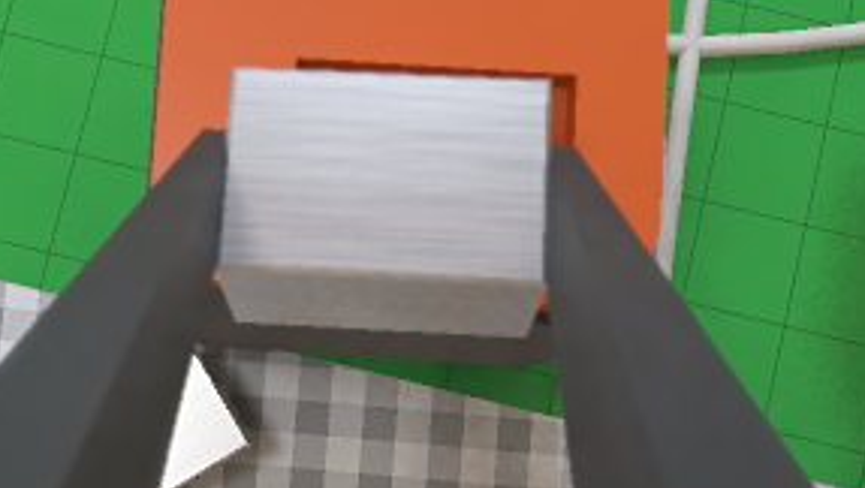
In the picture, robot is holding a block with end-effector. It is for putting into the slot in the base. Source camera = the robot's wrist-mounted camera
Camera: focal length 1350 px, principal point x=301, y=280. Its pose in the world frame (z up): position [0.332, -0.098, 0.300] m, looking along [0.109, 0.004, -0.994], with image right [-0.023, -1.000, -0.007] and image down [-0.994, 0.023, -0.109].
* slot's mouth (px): x=431, y=159
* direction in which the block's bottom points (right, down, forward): [0.06, 0.28, 0.96]
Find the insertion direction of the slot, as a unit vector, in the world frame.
[0.00, 0.00, -1.00]
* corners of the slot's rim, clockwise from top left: x=296, y=57, x=577, y=74, x=569, y=264, x=283, y=246
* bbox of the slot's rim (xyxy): [283, 57, 577, 264]
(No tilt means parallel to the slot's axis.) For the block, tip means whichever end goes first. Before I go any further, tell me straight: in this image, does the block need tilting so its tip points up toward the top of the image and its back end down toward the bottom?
Yes
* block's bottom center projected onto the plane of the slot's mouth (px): x=383, y=242
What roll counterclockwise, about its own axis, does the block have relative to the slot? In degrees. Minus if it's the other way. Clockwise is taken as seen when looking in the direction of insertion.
0
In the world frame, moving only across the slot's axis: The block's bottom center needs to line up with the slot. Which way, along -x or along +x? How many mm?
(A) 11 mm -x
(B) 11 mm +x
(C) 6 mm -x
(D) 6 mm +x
B
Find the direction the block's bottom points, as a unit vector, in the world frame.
[-0.17, -0.05, -0.98]
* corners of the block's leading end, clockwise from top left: x=256, y=149, x=524, y=161, x=520, y=333, x=241, y=318
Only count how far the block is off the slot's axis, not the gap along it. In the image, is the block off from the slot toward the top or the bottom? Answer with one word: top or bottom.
bottom
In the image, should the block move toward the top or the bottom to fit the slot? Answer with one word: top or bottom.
top
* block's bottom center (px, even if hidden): x=384, y=239
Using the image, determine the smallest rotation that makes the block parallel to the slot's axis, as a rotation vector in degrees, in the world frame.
[3, -10, 0]
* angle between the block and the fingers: 43°
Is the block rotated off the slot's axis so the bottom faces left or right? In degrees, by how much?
3° right
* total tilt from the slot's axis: 10°
